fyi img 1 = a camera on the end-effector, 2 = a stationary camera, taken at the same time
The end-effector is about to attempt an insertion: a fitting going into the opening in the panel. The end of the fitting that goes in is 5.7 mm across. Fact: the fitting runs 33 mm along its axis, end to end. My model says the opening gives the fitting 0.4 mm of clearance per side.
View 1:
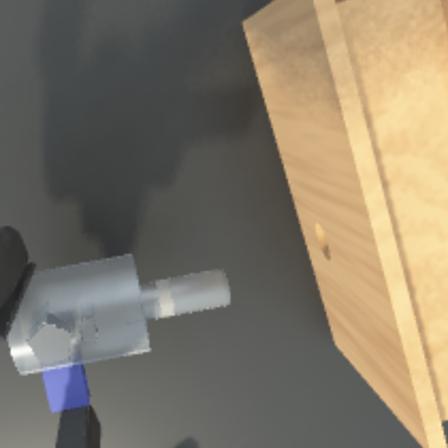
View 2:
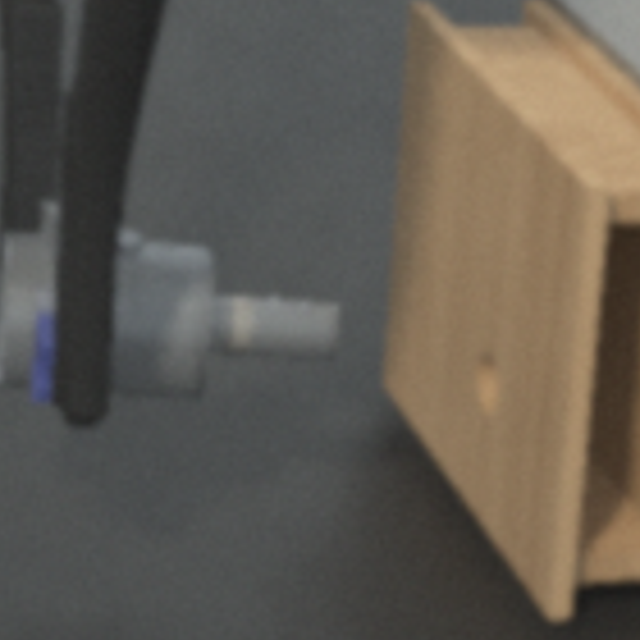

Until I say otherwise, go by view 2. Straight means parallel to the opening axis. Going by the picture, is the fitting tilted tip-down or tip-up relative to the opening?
tip-down

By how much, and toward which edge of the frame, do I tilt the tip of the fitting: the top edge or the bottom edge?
7° toward the top edge

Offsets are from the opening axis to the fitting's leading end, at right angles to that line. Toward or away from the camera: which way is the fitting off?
Toward the camera

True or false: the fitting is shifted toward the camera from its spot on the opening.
True

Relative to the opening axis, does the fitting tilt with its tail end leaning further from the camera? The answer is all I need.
Yes
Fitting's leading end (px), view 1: [226, 286]
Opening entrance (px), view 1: [322, 241]
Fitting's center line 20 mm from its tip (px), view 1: [98, 310]
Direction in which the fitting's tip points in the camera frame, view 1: [0.98, -0.18, -0.03]
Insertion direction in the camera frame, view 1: [0.94, -0.32, -0.14]
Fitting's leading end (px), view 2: [334, 332]
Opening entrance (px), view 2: [487, 384]
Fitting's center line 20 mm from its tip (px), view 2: [137, 319]
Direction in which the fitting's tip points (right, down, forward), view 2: [0.98, 0.07, 0.19]
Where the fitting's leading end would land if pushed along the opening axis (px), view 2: [492, 324]
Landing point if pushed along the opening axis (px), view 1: [333, 249]

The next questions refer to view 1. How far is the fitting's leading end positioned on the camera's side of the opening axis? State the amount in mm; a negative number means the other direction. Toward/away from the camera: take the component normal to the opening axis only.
6.5

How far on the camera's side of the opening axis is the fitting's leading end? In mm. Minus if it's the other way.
6.5

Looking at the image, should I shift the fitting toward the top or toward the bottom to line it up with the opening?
Shift it toward the top of the image.

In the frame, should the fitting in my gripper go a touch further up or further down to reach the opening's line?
up
